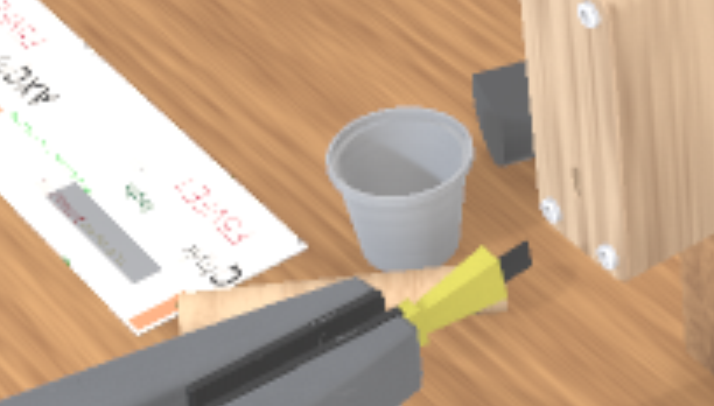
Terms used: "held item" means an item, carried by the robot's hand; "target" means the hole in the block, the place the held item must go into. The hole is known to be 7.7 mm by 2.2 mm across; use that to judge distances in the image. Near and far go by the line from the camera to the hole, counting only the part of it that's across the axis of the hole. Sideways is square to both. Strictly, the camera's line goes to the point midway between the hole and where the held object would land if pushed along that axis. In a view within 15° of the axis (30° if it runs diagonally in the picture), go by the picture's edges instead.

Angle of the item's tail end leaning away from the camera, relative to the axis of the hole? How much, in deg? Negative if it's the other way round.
+6
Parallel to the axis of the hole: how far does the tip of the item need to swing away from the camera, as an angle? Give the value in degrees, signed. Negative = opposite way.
+6
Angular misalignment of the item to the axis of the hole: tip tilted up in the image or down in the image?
Up
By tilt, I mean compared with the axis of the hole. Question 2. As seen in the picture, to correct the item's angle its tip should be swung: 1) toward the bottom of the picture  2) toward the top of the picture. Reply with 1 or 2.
1
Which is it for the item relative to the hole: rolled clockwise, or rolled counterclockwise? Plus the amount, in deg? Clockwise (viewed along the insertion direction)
Hard to tell from this view: somewhere between 9 deg clockwise and 36 deg counterclockwise. A closer look or another angle would help.
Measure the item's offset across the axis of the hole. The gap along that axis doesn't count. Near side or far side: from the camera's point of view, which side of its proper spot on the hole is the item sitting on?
Far side
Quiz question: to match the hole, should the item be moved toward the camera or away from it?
Toward it
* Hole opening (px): (575, 182)
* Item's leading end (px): (528, 250)
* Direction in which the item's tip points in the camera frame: [0.82, -0.45, 0.36]
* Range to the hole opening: 56.2 cm
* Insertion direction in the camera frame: [0.82, -0.36, 0.44]
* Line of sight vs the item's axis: 72 deg
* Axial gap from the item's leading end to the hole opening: 12 mm
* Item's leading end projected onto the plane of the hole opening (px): (578, 224)
